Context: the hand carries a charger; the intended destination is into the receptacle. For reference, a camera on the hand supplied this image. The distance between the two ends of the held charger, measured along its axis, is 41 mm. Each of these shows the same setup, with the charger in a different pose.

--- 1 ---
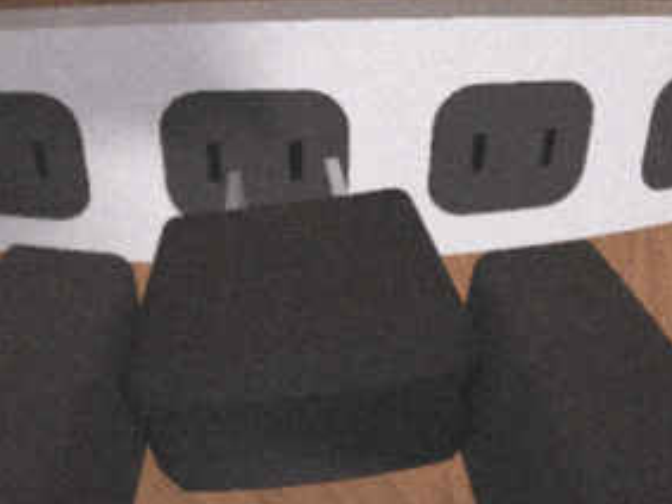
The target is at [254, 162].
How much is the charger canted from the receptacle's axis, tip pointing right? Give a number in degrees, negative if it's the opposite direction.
-2.2
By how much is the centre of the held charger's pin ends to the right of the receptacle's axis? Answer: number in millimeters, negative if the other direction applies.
4.6

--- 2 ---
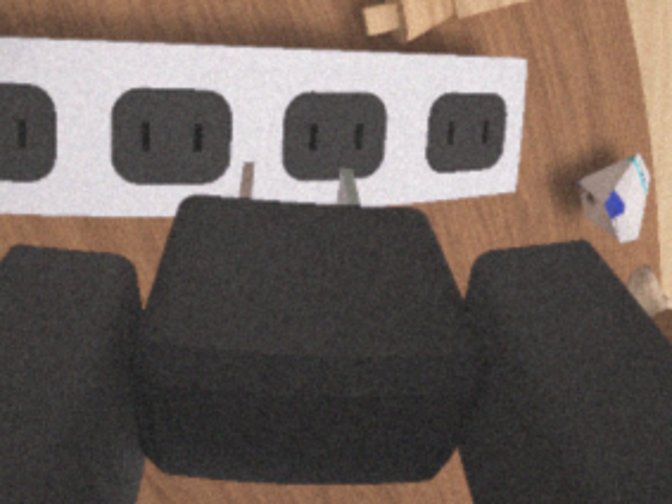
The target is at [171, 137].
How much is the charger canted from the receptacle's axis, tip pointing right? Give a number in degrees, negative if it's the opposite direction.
17.1
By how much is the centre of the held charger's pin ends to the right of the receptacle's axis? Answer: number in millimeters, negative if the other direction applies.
9.6

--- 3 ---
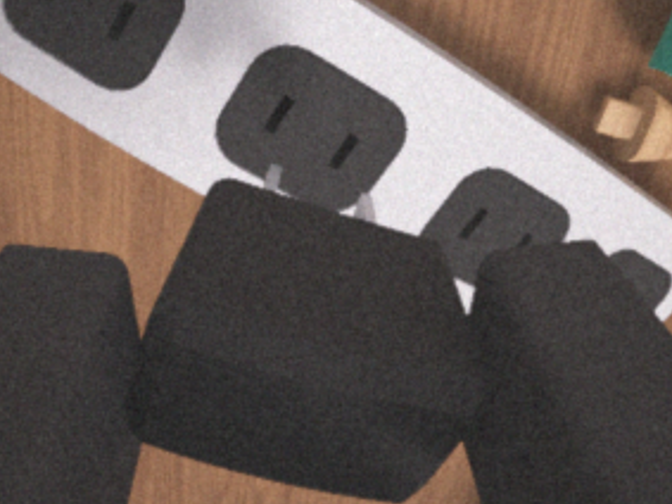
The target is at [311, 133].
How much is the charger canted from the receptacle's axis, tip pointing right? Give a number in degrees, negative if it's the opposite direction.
3.7
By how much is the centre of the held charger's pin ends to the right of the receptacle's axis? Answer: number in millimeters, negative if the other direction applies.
-0.7

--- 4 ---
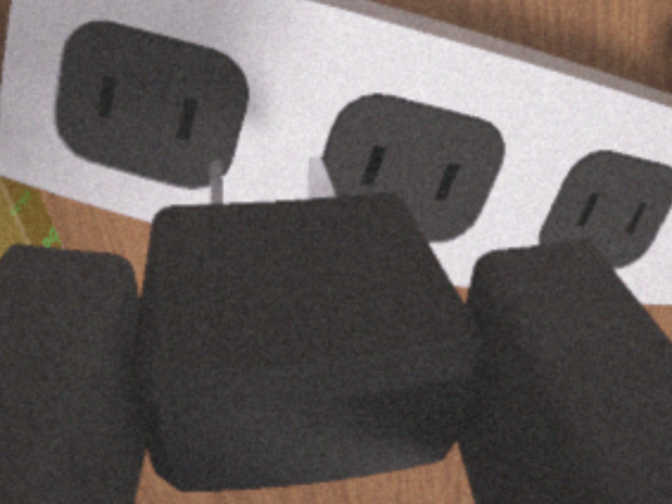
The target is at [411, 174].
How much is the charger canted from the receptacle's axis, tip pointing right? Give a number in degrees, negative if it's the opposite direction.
-6.2
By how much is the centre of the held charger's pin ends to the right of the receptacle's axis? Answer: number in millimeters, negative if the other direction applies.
-20.5

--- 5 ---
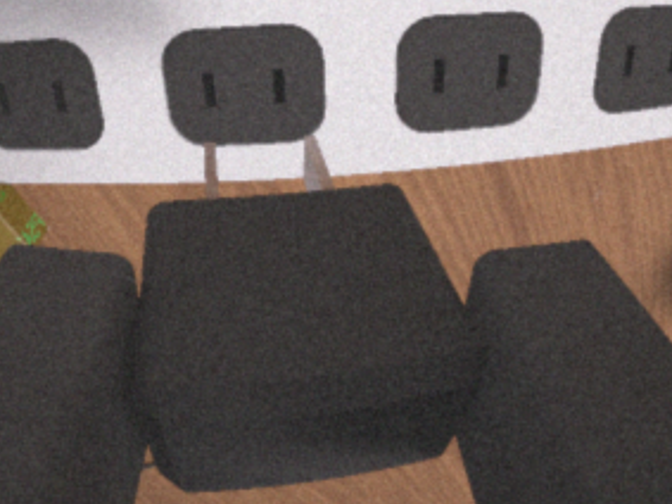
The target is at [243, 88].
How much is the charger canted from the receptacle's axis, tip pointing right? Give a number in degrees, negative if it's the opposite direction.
-7.9
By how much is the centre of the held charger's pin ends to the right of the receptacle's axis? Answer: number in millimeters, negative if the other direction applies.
3.5

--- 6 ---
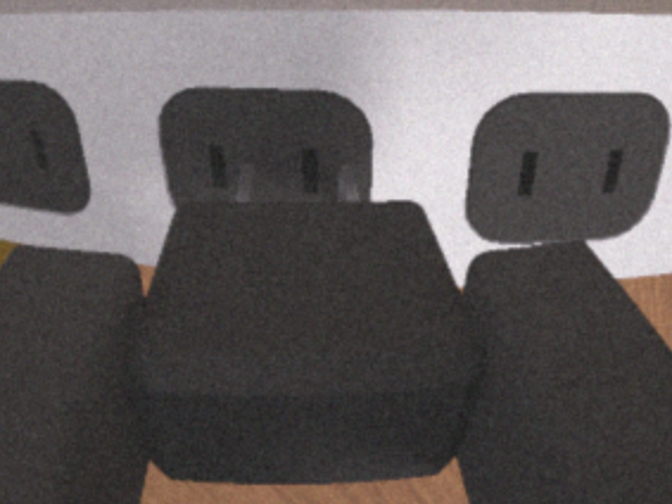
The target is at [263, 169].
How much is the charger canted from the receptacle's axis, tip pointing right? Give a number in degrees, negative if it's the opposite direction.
-8.3
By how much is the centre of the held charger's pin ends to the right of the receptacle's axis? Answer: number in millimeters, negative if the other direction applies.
4.8
